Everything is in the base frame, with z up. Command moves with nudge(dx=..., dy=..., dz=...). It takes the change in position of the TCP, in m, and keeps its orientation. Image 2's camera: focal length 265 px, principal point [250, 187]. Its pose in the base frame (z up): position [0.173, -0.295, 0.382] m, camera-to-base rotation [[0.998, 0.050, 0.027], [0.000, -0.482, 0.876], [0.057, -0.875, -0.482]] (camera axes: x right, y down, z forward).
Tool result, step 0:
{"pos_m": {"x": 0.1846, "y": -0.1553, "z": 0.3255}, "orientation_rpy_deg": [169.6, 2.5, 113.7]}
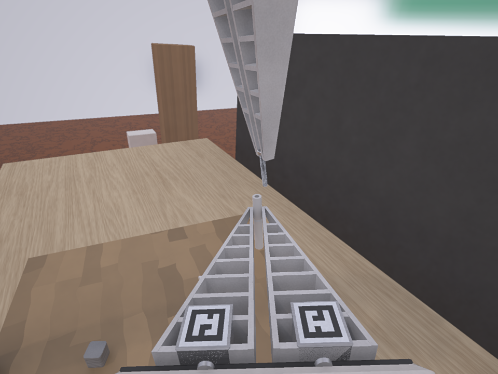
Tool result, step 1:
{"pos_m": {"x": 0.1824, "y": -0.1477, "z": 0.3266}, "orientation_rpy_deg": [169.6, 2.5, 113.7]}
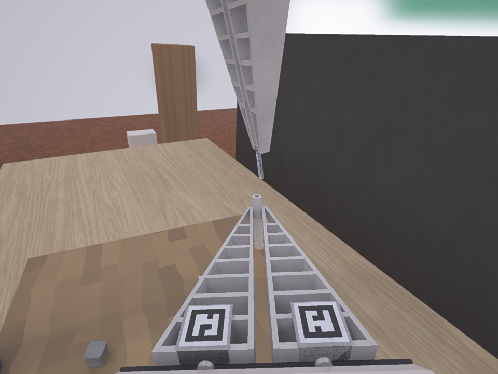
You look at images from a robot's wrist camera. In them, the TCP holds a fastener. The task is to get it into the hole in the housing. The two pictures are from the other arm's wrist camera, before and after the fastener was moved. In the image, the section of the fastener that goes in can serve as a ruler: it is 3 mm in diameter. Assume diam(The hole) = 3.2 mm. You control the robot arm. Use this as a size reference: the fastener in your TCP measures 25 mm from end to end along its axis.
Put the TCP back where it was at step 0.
nudge(dx=0.0022, dy=-0.0076, dz=-0.0011)
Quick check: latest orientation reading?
[169.6, 2.5, 113.7]
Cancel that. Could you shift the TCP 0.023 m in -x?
nudge(dx=-0.0230, dy=0.0000, dz=0.0000)
